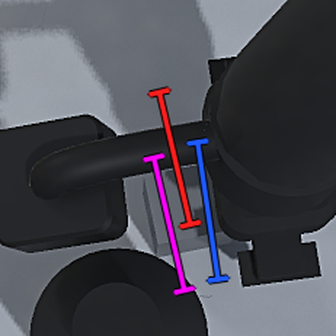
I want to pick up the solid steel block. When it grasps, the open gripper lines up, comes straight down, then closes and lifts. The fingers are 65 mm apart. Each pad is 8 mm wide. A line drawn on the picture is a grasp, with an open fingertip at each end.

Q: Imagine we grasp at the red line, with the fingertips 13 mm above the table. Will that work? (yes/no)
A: no
